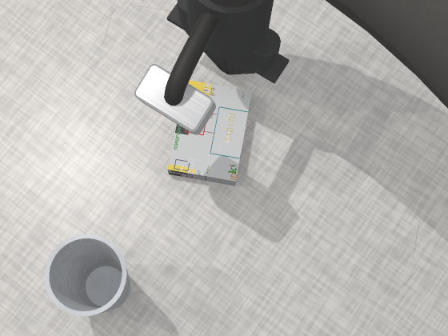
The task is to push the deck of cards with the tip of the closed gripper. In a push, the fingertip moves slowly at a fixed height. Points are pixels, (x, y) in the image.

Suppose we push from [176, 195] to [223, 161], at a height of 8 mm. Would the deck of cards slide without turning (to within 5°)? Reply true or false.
false
